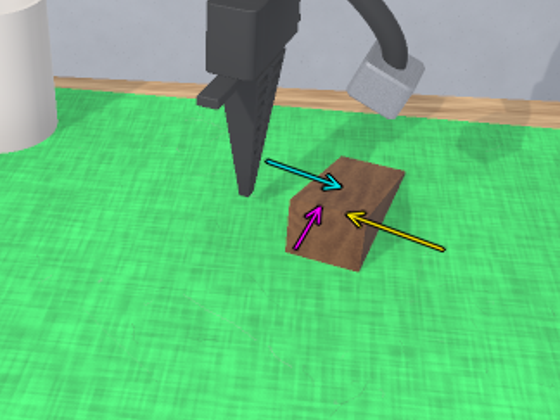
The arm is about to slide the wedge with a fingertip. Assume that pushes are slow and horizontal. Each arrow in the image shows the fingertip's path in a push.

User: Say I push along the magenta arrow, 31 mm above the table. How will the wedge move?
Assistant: It slides along with almost no turn.
